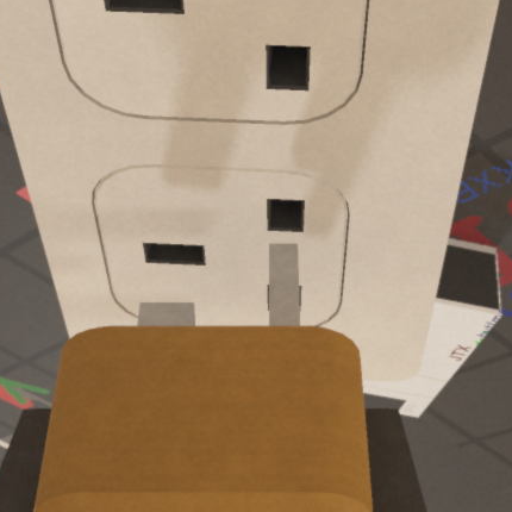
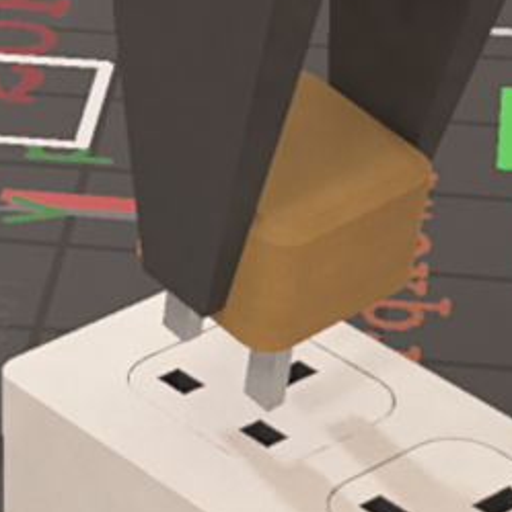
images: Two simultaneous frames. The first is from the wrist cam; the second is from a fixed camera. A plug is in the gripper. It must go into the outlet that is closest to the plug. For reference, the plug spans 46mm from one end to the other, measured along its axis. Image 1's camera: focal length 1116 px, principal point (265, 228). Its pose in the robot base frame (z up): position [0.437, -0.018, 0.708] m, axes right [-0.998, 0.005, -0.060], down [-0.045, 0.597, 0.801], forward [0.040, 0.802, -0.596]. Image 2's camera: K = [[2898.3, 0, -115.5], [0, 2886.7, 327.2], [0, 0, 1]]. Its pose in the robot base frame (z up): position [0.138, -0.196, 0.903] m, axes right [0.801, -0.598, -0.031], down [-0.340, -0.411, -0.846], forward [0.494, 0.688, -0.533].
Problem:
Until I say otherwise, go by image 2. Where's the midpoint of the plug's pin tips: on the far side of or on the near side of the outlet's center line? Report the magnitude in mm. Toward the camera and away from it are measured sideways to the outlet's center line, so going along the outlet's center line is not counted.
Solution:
0.1 mm to the far side
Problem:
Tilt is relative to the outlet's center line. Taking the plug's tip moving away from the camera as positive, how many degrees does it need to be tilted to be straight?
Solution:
-10°
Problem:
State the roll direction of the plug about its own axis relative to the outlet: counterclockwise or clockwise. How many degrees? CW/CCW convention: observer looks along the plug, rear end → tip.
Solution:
0°
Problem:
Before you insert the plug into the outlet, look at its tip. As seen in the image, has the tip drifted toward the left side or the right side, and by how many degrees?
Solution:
The left side, 5 degrees
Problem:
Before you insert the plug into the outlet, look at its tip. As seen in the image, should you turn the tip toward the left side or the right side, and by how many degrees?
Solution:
The right side, 5 degrees
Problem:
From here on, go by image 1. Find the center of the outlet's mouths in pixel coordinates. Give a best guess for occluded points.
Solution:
(223, 256)
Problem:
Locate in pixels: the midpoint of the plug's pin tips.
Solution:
(218, 309)
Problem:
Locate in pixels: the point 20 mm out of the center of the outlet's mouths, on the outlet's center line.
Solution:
(211, 370)
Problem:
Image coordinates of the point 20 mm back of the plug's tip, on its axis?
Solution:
(213, 418)
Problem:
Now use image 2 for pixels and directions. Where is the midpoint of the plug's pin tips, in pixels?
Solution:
(261, 344)
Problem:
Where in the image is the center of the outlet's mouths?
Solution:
(260, 388)
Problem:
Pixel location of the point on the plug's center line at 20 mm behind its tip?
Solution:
(274, 261)
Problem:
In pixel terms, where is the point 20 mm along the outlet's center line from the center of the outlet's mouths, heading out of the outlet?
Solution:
(264, 295)
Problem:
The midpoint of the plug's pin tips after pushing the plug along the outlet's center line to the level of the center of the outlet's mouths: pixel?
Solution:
(259, 388)
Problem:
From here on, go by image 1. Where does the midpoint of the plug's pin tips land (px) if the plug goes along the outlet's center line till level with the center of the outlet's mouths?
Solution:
(223, 257)
